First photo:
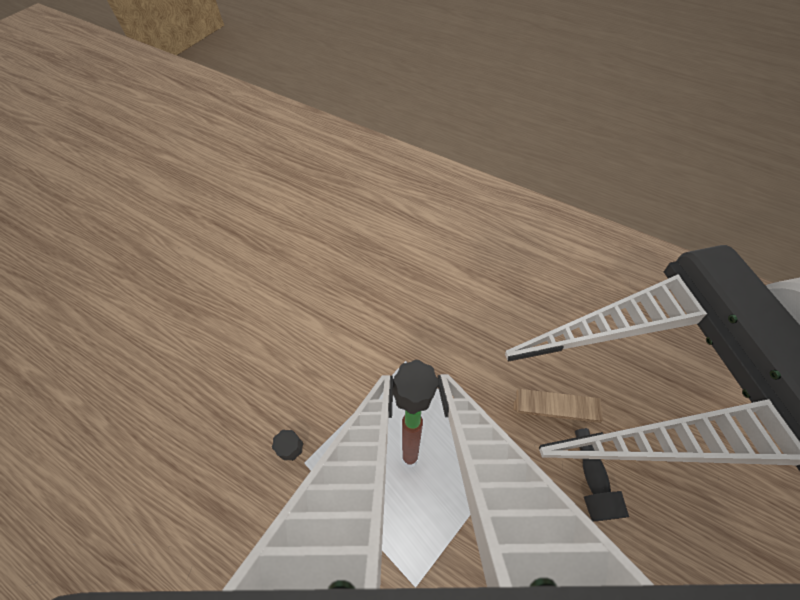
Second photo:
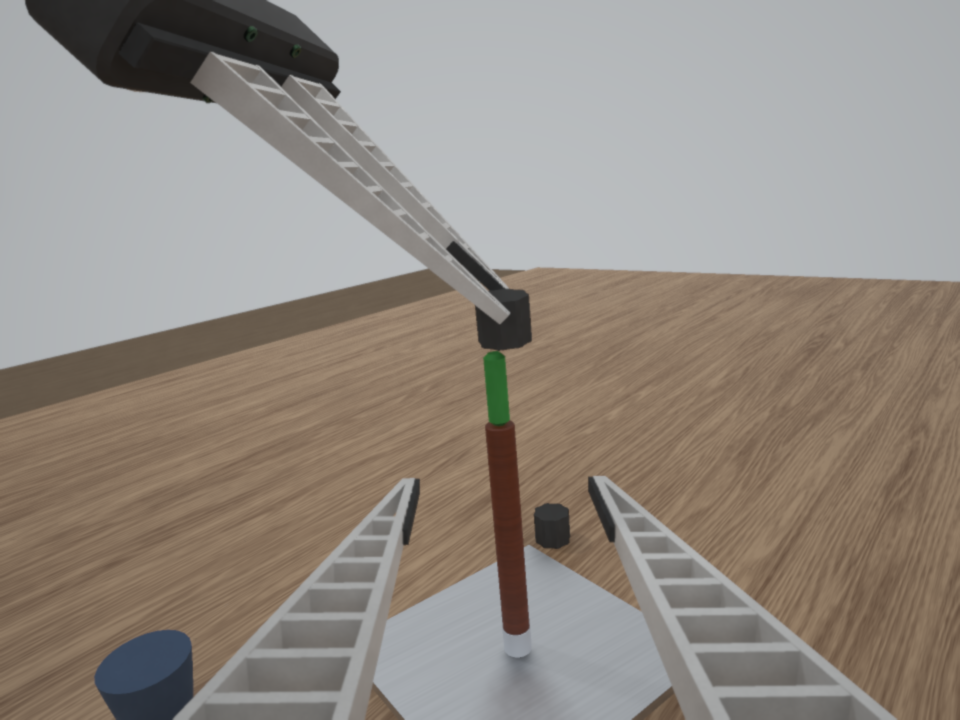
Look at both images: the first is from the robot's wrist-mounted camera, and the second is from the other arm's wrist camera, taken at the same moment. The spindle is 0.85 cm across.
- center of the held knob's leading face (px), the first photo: [413, 393]
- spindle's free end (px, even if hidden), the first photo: [413, 405]
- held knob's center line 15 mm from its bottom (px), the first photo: [415, 382]
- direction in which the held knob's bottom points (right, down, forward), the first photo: [-0.05, 0.52, 0.85]
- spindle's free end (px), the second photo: [493, 352]
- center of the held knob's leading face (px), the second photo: [505, 341]
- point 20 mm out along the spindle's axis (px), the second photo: [489, 300]
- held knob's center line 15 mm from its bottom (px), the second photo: [501, 303]
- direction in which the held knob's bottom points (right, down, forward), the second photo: [0.09, 0.94, 0.34]
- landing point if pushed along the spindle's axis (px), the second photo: [505, 352]
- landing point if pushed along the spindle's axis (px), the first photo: [412, 396]

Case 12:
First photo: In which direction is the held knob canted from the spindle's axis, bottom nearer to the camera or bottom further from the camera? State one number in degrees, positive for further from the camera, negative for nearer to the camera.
0

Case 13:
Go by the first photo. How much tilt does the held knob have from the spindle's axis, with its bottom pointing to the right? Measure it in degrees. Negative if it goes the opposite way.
-4

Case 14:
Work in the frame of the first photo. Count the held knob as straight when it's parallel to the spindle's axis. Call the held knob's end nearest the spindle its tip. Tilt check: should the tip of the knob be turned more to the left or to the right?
right

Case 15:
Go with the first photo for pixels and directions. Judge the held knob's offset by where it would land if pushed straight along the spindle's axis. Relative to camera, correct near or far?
Near

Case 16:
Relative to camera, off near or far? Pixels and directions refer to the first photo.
Far

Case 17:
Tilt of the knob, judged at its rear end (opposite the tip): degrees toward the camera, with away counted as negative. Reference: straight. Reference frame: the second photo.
4°

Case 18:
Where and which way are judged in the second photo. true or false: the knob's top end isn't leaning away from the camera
true

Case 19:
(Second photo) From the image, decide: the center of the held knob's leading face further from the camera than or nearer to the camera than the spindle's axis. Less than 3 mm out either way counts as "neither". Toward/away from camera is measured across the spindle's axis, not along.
neither

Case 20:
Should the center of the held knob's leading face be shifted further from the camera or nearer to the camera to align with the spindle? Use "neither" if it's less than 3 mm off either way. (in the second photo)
neither
